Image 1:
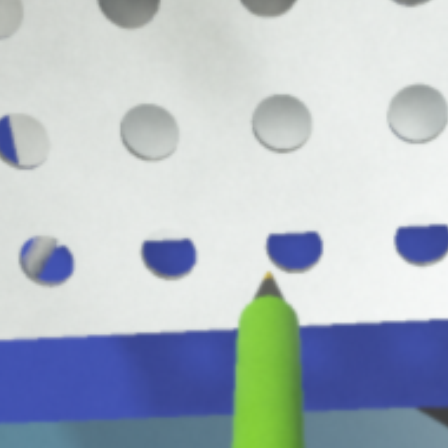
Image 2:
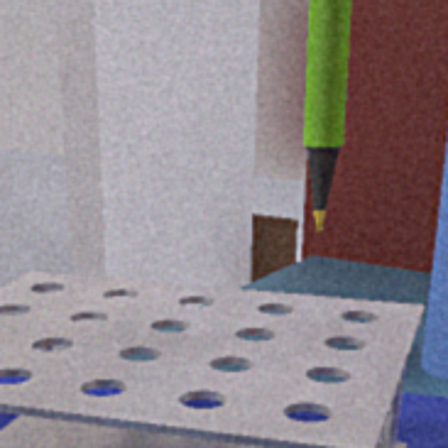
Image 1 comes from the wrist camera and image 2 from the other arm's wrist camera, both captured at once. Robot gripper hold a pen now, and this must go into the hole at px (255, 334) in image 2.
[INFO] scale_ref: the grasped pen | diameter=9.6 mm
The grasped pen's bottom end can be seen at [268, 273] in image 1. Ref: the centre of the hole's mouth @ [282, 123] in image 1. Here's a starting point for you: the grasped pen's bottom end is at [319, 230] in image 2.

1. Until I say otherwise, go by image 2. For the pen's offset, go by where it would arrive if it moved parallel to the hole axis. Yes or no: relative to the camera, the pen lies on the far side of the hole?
No
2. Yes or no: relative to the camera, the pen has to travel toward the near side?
No
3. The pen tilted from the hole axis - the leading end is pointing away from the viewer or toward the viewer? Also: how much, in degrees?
Toward, 6 deg
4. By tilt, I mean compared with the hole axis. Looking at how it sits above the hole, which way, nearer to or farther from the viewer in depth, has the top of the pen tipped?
Away from the viewer
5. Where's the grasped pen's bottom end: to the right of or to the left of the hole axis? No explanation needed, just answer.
Right
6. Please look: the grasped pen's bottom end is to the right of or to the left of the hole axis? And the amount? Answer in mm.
Right, 15.1 mm
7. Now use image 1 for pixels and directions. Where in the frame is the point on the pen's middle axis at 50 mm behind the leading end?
[268, 420]
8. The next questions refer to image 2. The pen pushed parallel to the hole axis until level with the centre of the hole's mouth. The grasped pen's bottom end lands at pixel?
[311, 341]
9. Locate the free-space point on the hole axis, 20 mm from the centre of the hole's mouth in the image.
[258, 260]
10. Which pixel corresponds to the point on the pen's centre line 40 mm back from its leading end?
[327, 52]
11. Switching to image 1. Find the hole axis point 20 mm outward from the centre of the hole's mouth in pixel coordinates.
[272, 165]
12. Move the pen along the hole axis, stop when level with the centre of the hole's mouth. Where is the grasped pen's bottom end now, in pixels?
[282, 205]
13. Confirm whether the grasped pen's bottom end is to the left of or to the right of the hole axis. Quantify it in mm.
Right, 3.4 mm
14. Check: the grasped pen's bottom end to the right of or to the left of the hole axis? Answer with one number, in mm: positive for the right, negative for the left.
+3.4
